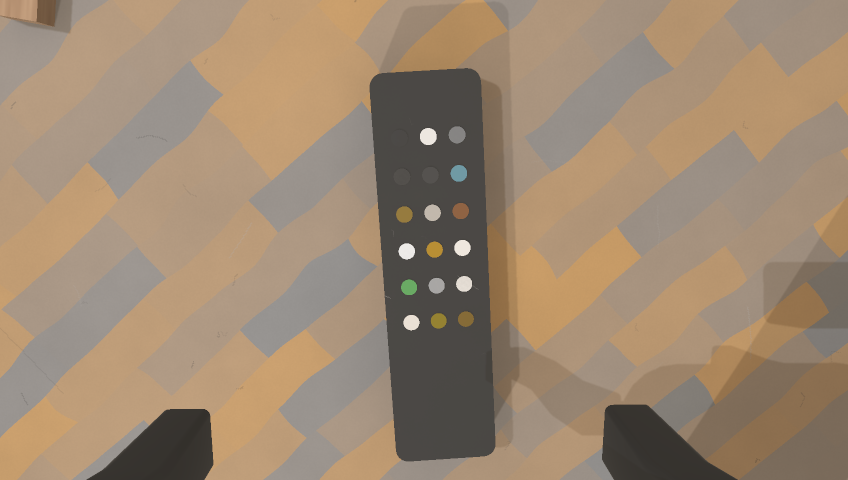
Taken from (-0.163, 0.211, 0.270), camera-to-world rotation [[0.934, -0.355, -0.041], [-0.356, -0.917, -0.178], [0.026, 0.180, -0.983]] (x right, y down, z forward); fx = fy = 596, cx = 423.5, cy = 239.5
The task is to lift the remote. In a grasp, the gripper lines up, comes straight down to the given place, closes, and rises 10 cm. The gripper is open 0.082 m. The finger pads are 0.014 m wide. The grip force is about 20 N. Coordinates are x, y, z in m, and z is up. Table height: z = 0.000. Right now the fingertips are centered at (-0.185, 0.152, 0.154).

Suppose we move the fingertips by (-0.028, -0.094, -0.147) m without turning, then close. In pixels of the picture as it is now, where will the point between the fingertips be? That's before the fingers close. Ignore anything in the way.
(425, 470)

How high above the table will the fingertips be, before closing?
0.007 m

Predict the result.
The fingers miss it, and close on air.
